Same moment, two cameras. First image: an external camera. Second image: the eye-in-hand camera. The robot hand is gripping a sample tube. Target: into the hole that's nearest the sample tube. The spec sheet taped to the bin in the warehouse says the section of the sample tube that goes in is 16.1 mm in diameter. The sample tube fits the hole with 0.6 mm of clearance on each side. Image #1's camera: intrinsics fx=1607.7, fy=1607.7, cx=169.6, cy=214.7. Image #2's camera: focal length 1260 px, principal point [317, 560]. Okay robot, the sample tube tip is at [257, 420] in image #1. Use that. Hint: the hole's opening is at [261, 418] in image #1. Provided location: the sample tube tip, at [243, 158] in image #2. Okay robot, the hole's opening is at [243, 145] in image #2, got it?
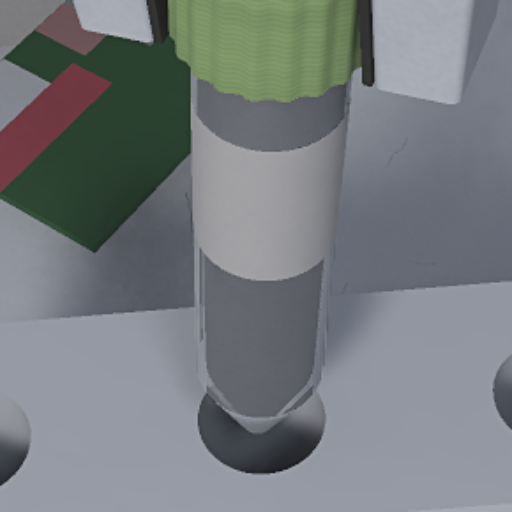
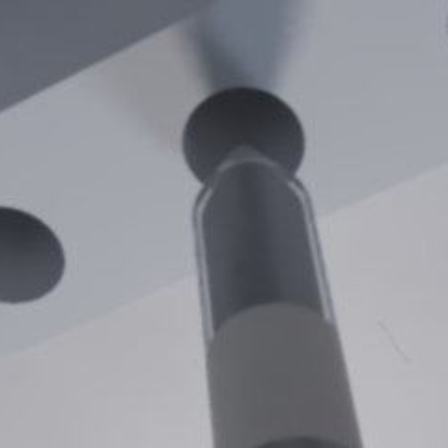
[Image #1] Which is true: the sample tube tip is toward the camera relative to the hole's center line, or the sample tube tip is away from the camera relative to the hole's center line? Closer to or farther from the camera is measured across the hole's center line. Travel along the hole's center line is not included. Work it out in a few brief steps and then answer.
Image #1: tip at [257, 420], hole at [261, 418]
Image #2: tip at [243, 158], hole at [243, 145]
Let g be the gap along the axis, d the offset away from image #1's camera, and s the offset to the right in image #1
s ≈ -0.6 mm
In image #1 it looks -0.3 mm out along the axis: 0.53 g + 0.85 d = -0.3
In image #2 it looks 1.7 mm out along the axis: 0.5 g - 0.78 d - 0.36 s = 1.7
Solving: g = 1.2 mm, d = -1.1 mm
So: Toward
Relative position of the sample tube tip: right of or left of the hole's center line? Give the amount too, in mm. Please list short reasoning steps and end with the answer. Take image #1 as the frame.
Tip at [257, 420], hole at [261, 418]
Gap along the axis ≈ 1.2 mm
Pushed straight in, it lands at [257, 425]
Its miss has a component of 4.2 px left
Scale that way ≈ 7.46 px/mm
Offset = 4.2 / 7.46 = 0.6 mm
So: Left, 0.6 mm
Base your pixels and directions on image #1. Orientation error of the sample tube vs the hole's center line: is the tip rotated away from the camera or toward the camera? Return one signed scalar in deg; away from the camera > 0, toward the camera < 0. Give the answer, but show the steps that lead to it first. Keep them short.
Tip at [257, 420]
50 mm back along its center line: [266, 187]
If it were straight, that would be at [240, 178]
The difference has a component of 10.2 px toward the camera
At about 7.01 px/mm, that's 10.2 / 7.01 = 1.5 mm
Its tail end leans asin(1.5 / 50) = 2° that way, so its tip points away from the camera
So: 2
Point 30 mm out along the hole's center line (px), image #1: [252, 285]
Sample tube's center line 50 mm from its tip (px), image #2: [279, 394]
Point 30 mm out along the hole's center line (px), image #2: [248, 273]
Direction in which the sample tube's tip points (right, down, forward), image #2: [-0.12, -0.75, 0.66]
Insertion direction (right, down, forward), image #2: [-0.06, -0.75, 0.66]
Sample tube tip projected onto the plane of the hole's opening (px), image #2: [243, 153]
